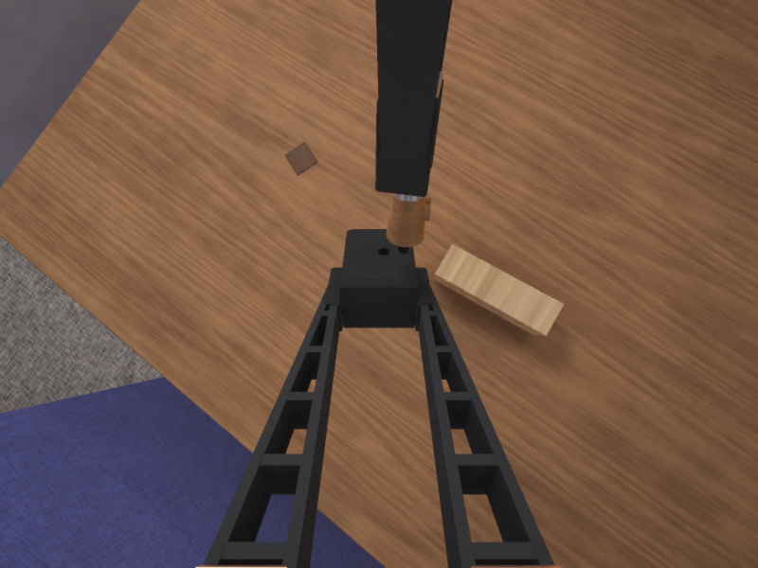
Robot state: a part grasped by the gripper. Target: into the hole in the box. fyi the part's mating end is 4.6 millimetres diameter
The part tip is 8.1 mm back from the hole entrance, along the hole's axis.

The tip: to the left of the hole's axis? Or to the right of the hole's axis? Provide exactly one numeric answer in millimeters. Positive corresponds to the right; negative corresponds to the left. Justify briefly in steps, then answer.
Tip at (403, 250), hole at (383, 251)
Gap along the axis ≈ 8.1 mm
Pushed straight in, it lands at (402, 267)
Its miss has a component of 19.6 px to the right
Scale that way ≈ 2.55 px/mm
Offset = 19.6 / 2.55 = 7.7 mm
Answer: +7.7
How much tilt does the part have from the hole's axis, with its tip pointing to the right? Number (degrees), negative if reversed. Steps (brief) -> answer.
Tip at (403, 250)
20 mm back along its center line: (408, 203)
If it were straight, that would be at (406, 200)
The difference has a component of 1.4 px to the right
At about 3.06 px/mm, that's 1.4 / 3.06 = 0.5 mm
Its back end leans asin(0.5 / 20) = 1° that way, so its tip points to the left
Answer: -1
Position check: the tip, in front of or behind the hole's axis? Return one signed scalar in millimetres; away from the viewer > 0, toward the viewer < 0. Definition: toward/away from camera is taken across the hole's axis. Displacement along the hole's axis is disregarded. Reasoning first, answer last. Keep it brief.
Tip at (403, 250), hole at (383, 251)
Gap along the axis ≈ 8.1 mm
Pushed straight in, it lands at (402, 267)
Its miss has a component of 15.7 px toward the viewer
Scale that way ≈ 1.52 px/mm
Offset = 15.7 / 1.52 = 10.3 mm
Answer: -10.3
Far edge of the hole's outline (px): (384, 247)
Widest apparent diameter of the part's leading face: 11 px
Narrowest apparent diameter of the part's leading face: 7 px
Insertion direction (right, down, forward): [0.00, 0.76, 0.65]
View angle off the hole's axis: 55 deg
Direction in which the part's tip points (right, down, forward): [-0.02, 0.70, 0.71]
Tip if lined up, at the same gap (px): (384, 234)
